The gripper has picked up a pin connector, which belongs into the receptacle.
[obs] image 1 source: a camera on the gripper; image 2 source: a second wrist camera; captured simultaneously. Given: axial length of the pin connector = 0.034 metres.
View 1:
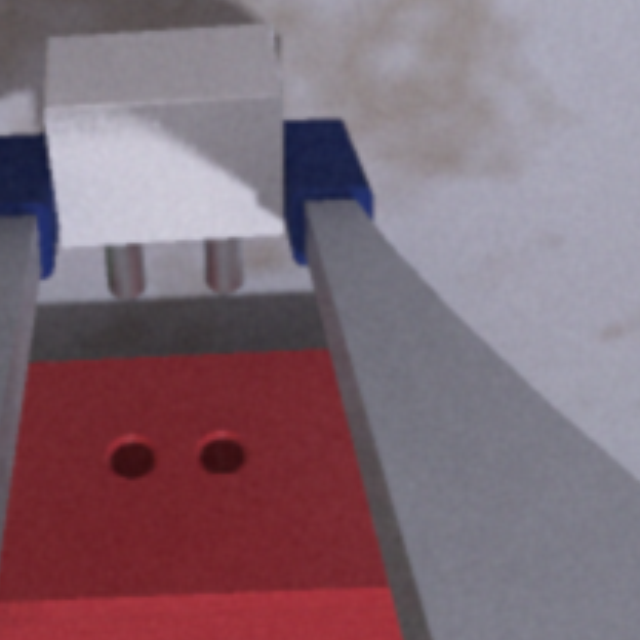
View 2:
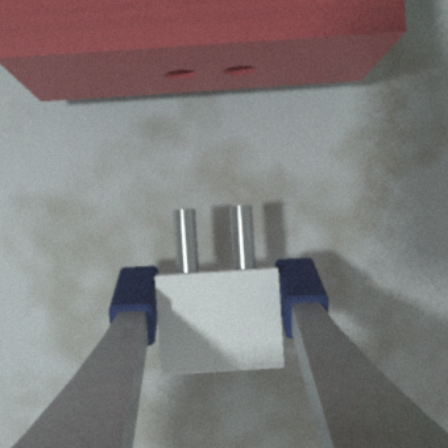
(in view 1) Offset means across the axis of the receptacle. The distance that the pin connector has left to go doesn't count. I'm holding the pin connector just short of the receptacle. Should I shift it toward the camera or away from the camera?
I should shift it toward the camera.

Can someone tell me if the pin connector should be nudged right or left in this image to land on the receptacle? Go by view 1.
It should be nudged left.

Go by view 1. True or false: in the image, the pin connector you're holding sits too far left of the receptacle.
False

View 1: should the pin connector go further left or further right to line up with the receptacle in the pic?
further left
